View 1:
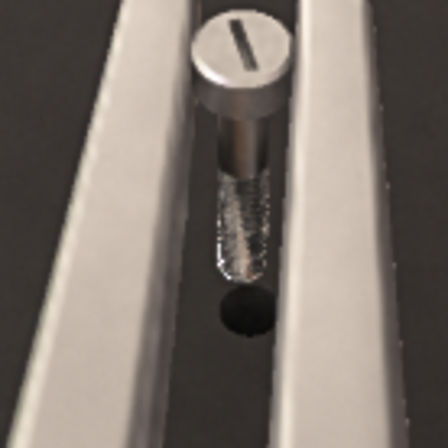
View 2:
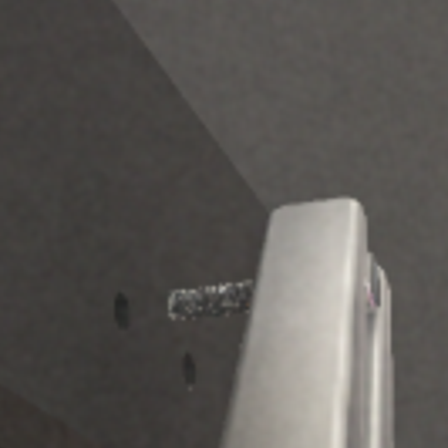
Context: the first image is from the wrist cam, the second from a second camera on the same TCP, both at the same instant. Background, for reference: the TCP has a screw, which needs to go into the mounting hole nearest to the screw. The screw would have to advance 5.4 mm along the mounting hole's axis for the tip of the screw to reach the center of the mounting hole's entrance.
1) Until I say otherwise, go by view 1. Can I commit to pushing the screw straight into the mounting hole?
Yes. It's lined up and straight, so slide it straight in.
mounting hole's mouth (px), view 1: (250, 310)
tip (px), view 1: (242, 263)
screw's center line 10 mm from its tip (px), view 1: (242, 160)
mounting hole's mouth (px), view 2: (122, 312)
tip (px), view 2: (172, 306)
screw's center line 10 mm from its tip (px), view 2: (272, 293)
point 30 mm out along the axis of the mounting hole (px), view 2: (423, 274)
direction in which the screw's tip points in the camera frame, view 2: [-0.97, 0.14, 0.19]
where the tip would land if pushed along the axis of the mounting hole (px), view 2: (119, 312)
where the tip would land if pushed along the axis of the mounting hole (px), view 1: (242, 315)

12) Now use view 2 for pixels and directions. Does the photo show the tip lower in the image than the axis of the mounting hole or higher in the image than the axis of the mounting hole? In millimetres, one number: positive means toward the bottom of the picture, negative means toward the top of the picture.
0.0
